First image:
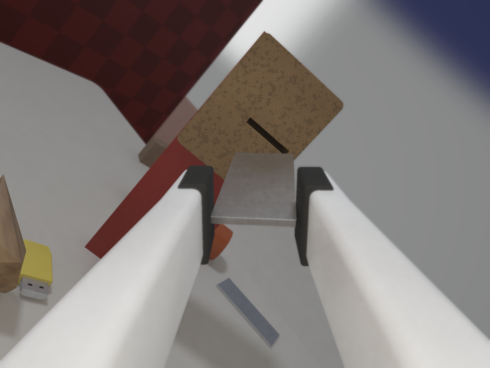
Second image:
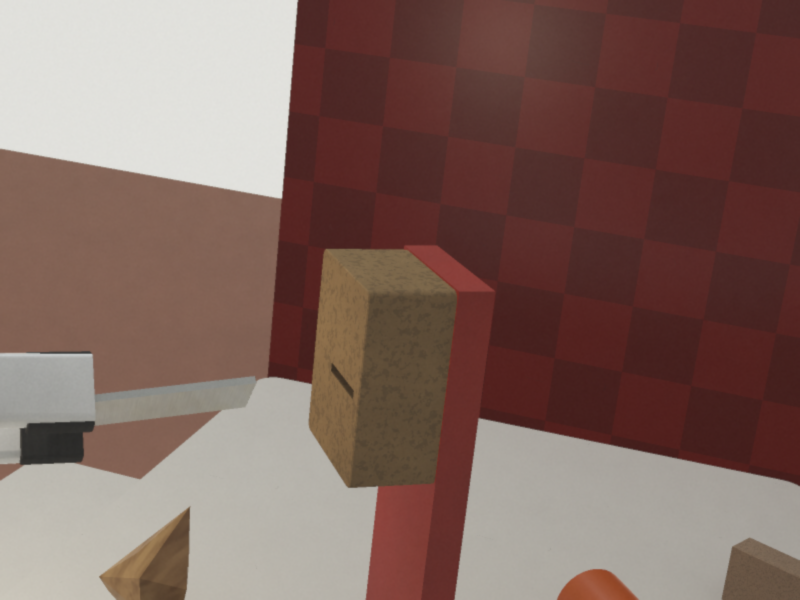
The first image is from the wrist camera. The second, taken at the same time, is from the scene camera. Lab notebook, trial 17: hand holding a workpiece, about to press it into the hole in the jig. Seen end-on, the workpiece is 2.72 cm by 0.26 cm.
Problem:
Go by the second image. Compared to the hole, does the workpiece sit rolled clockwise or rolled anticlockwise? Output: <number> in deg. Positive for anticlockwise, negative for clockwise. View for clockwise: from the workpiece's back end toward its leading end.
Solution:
41
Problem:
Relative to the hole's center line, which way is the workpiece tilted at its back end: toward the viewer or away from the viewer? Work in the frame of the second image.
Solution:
Away
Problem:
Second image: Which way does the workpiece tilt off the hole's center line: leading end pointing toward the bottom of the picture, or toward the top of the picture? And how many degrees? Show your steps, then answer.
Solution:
Leading end at (250, 392)
50 mm back along its center line: (107, 409)
If it were straight, that would be at (107, 395)
The difference has a component of 13.2 px toward the bottom of the picture
At about 2.93 px/mm, that's 13.2 / 2.93 = 4.5 mm
Its back end leans asin(4.5 / 50) = 5° that way, so its leading end points toward the top of the picture
Answer: Up, 5°
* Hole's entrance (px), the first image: (267, 136)
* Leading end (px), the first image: (264, 155)
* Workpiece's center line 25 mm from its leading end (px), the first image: (261, 173)
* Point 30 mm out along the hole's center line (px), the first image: (269, 148)
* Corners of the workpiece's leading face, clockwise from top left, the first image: (235, 152), (293, 153), (293, 159), (235, 157)
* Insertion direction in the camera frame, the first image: [0.02, -0.30, 0.95]
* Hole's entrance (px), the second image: (342, 380)
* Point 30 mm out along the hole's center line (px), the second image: (261, 382)
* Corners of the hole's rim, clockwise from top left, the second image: (331, 362), (353, 390), (352, 400), (330, 371)
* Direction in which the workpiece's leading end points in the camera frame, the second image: [0.95, -0.10, 0.30]
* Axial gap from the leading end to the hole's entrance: 33.5 mm
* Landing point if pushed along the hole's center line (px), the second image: (340, 389)
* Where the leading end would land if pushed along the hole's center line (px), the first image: (262, 141)
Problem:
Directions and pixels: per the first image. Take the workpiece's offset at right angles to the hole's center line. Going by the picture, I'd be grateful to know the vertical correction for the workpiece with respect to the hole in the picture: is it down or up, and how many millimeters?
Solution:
Up, 2.5 mm
